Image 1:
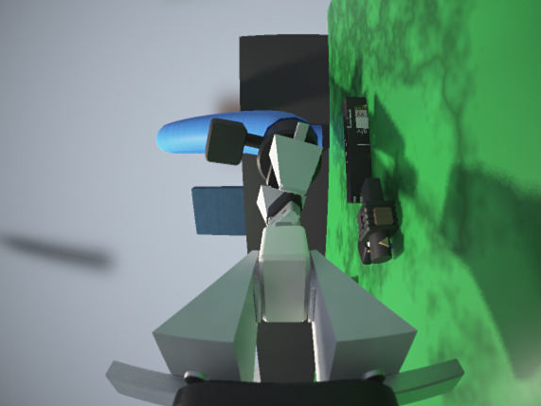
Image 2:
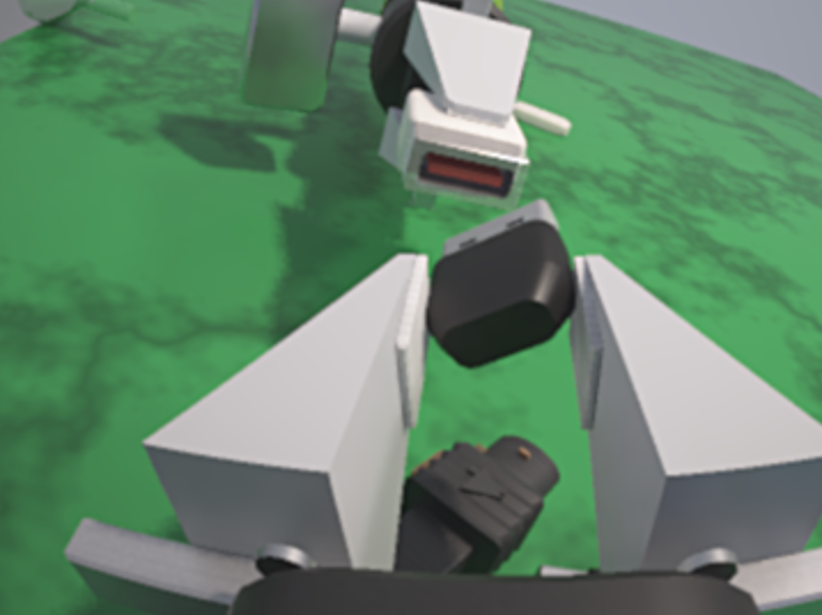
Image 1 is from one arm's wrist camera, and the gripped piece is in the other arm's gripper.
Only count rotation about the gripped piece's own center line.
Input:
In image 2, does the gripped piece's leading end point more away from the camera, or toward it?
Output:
away
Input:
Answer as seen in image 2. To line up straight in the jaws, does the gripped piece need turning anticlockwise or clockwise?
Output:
clockwise
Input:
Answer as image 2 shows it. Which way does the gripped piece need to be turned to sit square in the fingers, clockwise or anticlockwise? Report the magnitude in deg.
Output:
clockwise, 26.6°
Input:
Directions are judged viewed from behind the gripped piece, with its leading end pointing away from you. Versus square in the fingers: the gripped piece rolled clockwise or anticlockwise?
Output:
anticlockwise
